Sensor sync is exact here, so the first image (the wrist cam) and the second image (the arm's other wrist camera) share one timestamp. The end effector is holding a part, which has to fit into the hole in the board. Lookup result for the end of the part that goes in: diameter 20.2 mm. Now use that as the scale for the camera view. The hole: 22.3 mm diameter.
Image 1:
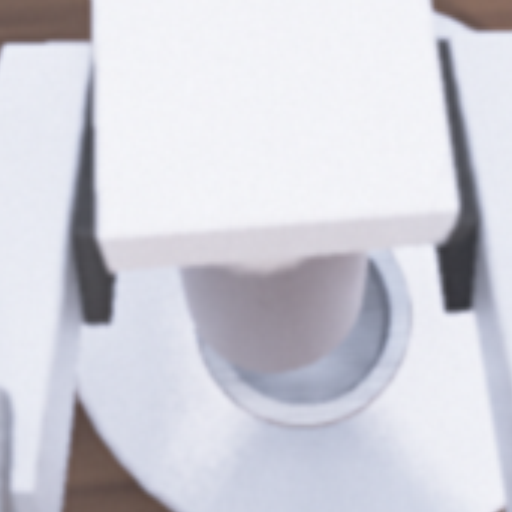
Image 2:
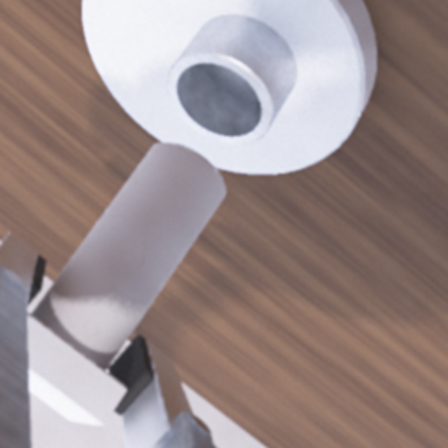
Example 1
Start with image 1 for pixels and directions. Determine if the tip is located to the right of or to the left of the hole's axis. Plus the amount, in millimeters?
3.9 mm left
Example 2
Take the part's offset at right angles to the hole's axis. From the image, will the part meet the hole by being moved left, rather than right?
No
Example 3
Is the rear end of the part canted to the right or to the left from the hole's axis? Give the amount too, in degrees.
1° left
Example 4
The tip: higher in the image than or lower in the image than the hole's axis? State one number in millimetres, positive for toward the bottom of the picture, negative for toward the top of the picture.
-1.9
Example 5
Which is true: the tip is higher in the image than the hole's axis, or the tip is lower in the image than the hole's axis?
higher
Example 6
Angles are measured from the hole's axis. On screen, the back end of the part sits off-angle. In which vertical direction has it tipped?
Up
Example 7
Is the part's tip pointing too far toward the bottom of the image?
Yes
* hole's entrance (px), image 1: [303, 313]
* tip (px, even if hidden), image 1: [273, 286]
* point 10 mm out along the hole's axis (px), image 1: [305, 308]
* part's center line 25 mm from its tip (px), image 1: [271, 213]
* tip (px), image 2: [190, 168]
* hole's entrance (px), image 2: [218, 101]
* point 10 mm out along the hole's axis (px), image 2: [199, 128]
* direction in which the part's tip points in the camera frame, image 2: [0.57, -0.78, 0.26]
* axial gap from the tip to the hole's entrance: 18.8 mm
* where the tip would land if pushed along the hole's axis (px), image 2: [225, 115]
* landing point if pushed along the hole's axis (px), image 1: [272, 298]
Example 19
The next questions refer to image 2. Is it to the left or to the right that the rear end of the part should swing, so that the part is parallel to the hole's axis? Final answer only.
right
